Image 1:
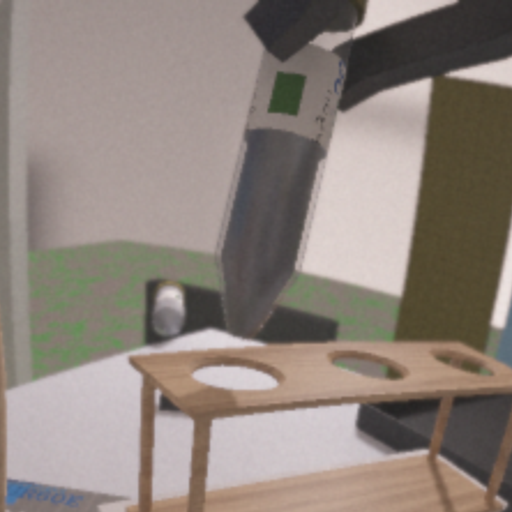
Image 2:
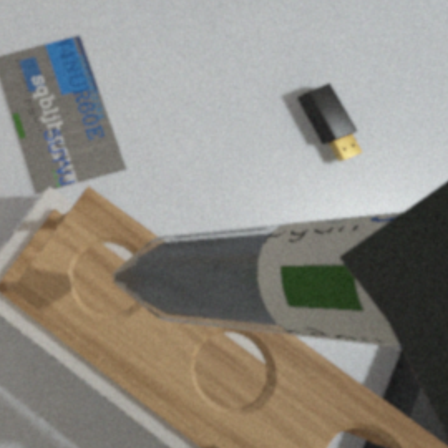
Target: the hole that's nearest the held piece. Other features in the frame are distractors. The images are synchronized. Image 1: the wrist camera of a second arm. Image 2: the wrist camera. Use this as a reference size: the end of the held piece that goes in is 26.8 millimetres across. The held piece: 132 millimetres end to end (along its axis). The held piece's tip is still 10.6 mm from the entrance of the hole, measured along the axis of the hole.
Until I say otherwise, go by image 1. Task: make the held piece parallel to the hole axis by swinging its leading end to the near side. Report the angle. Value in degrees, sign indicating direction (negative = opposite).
-17.4
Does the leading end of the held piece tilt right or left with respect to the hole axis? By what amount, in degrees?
7.7° left
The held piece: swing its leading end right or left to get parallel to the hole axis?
right
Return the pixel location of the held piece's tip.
[239, 340]
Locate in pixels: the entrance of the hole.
[235, 372]
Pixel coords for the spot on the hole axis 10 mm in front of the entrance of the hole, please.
[238, 342]
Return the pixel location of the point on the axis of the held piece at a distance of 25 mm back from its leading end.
[257, 263]
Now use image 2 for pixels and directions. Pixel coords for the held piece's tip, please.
[119, 277]
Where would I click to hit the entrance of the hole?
[109, 278]
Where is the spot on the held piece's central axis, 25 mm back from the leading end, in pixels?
[172, 278]
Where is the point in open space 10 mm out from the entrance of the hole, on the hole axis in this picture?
[118, 277]
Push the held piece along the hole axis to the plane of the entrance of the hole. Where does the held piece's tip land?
[109, 278]
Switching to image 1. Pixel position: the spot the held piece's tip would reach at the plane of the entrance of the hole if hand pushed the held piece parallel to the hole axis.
[236, 372]
